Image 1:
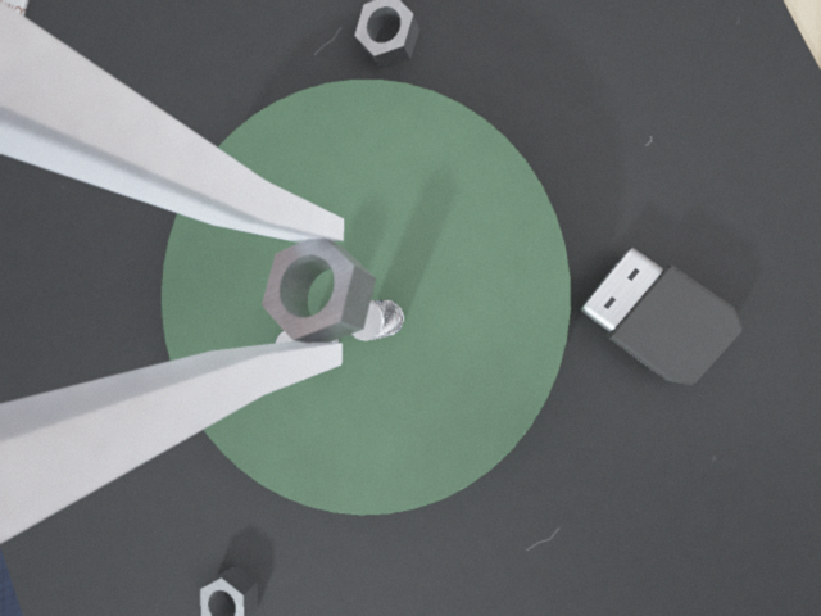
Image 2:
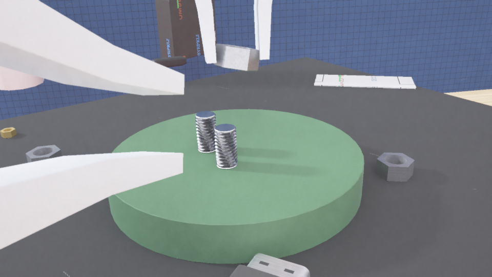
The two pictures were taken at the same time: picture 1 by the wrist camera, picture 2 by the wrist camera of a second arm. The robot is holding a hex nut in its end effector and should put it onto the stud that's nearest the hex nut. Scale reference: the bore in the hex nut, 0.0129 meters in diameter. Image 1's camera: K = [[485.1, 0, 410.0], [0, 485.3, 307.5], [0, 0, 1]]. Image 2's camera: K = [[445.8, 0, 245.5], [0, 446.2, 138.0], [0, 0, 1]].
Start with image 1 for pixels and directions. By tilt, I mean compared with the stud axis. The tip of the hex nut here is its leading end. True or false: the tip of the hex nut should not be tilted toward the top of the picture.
False
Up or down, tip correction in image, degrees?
Up 12°
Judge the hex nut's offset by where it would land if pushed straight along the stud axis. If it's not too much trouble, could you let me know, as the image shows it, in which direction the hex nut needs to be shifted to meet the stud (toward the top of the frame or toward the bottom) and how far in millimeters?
Toward the bottom of the frame, 6.1 mm
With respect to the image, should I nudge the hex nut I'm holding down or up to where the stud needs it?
down
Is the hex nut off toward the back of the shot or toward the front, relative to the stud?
Toward the front
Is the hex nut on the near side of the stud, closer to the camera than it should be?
Yes
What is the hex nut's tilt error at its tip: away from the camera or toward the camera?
The tip is off by 7° toward the camera.
